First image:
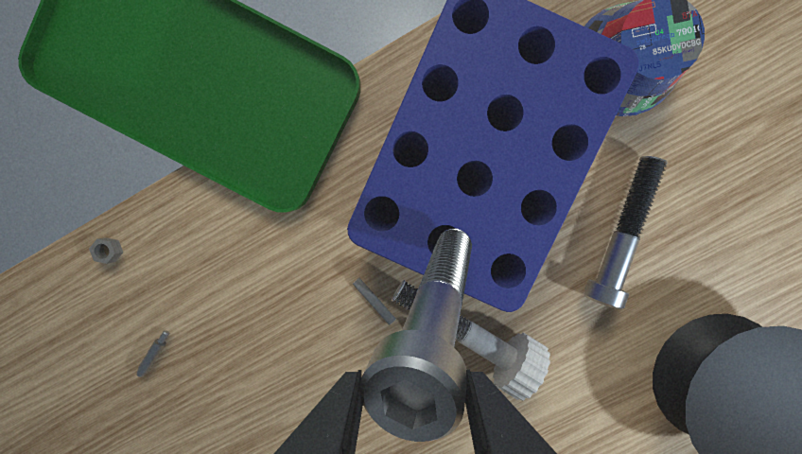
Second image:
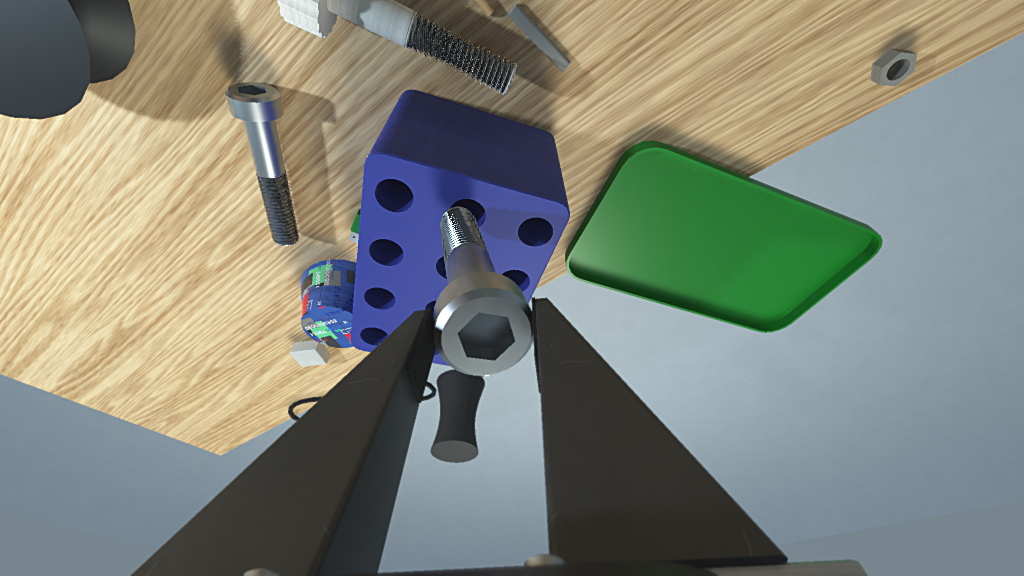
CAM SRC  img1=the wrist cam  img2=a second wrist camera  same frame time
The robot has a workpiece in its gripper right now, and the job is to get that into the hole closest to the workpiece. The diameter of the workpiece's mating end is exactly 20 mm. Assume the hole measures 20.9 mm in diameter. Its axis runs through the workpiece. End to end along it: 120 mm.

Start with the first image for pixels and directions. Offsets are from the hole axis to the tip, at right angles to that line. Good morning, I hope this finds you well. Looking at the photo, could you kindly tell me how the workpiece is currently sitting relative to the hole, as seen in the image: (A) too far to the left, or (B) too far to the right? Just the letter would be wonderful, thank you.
B
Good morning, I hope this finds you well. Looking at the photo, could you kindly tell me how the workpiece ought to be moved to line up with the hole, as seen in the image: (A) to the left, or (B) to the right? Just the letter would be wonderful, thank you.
A
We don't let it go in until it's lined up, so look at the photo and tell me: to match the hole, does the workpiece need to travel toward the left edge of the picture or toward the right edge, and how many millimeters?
Toward the left edge, 4.8 mm
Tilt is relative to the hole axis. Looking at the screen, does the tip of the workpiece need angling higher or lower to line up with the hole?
Lower
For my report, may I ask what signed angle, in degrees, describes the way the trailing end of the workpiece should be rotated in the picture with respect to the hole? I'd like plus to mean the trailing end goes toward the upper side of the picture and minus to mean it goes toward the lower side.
+16°
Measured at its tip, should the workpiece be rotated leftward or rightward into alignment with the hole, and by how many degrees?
Leftward, 12°
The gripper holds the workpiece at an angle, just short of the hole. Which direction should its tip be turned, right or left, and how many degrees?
Left, 12 degrees
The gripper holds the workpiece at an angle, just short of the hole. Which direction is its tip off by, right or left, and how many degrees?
Right, 12 degrees
